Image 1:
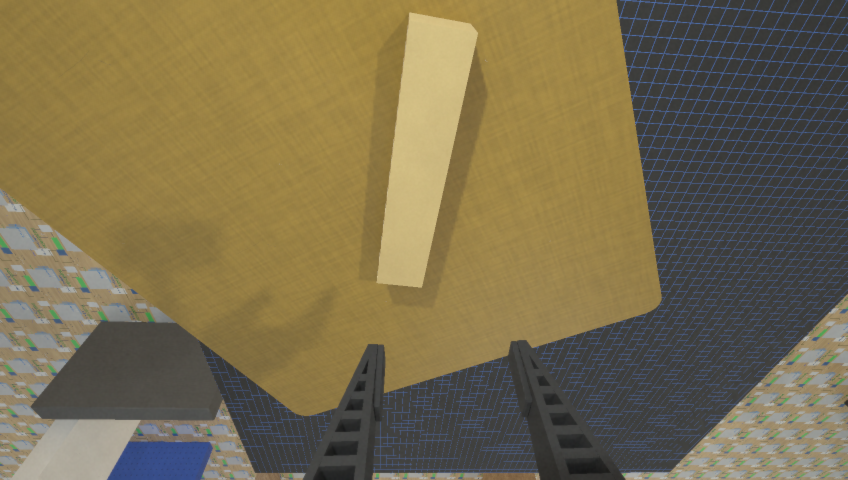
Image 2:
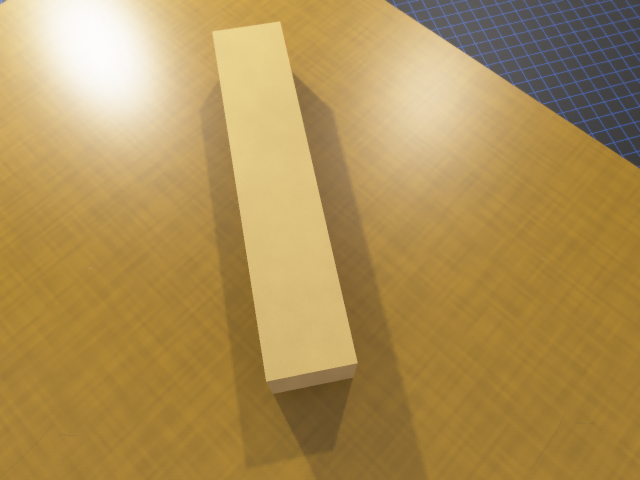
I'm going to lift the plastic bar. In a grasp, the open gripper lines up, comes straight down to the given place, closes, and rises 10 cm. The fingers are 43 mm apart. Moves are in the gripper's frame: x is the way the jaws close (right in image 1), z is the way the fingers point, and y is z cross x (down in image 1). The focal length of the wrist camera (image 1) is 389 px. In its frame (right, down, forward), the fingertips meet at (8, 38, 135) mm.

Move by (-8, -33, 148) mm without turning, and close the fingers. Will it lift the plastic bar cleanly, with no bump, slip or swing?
No.

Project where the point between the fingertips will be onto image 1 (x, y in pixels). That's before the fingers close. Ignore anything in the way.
(416, 112)

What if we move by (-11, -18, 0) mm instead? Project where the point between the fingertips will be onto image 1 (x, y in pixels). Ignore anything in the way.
(415, 316)

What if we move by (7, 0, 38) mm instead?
(456, 276)
